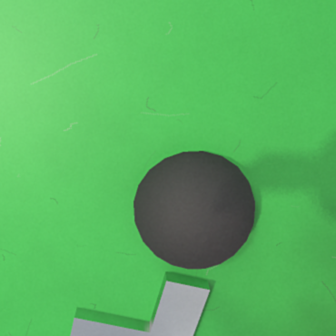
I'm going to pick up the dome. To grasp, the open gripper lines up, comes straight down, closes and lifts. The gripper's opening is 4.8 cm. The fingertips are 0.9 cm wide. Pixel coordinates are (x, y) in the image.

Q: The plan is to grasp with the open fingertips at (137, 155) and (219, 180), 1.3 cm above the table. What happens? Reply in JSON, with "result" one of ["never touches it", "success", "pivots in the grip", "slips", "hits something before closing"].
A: {"result": "hits something before closing"}
